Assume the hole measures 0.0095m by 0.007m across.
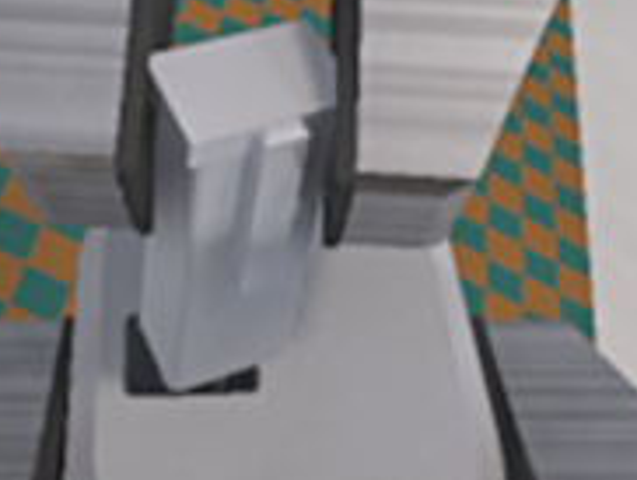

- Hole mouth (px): (191, 352)
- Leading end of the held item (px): (212, 336)
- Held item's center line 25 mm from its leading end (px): (250, 91)
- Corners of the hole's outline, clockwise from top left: (124, 313), (254, 308), (261, 393), (122, 398)
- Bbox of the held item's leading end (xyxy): [137, 282, 288, 396]
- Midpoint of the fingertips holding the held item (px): (235, 212)
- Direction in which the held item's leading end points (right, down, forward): [-0.09, 0.76, 0.65]
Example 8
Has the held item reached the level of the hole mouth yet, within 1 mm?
Yes
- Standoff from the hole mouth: 0.6 mm
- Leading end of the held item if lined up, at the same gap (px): (191, 347)
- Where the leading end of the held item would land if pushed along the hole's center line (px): (212, 341)
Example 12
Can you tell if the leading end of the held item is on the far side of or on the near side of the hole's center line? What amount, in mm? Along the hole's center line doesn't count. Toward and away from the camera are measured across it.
Far side, 0.9 mm
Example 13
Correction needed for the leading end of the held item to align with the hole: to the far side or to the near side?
Near side
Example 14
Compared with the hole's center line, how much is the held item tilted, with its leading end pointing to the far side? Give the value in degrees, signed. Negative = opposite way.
3
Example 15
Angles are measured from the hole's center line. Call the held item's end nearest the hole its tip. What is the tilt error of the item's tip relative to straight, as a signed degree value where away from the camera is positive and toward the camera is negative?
+3°
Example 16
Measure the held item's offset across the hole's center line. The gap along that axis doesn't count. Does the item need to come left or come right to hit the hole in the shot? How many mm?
Left, 1.5 mm
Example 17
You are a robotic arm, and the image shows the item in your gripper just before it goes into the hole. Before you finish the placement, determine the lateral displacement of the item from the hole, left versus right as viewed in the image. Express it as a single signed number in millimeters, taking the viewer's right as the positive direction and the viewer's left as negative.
+1.5 mm
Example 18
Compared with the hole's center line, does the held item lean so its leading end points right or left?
Left
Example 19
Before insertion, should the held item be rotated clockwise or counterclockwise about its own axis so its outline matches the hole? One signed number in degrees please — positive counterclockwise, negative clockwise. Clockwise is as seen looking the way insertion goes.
-21
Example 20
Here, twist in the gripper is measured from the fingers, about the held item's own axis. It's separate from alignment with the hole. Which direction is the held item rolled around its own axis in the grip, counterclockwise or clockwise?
Counterclockwise
